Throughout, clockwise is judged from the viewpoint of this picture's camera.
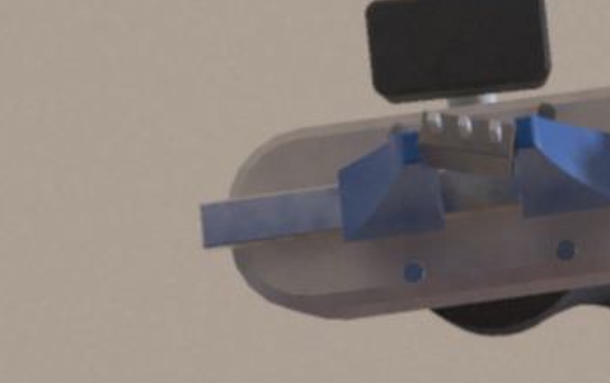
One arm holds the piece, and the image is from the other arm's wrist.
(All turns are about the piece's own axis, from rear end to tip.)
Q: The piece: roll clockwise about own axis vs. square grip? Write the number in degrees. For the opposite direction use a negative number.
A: +17
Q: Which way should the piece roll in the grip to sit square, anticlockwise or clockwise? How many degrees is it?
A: anticlockwise, 17°
